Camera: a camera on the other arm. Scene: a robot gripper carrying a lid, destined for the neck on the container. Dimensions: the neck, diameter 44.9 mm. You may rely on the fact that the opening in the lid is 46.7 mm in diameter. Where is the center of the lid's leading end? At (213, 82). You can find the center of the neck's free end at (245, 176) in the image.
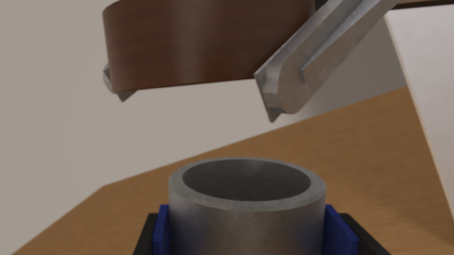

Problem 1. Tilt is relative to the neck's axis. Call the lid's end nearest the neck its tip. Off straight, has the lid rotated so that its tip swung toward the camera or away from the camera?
Toward the camera
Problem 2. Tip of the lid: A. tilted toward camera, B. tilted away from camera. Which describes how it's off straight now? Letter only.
A
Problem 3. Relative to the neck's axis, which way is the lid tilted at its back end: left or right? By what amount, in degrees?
left, 6 degrees
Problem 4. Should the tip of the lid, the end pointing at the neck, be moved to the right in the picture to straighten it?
No
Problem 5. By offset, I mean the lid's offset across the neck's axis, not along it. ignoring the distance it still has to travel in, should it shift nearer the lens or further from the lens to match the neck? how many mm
further from the lens, 8.2 mm
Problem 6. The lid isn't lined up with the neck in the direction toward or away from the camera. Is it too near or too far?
Too near
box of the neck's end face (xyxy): [171, 156, 322, 206]
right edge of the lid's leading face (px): (315, 72)
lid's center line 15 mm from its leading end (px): (208, 22)
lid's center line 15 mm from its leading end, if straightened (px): (214, 21)
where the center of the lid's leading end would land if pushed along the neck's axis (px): (213, 185)
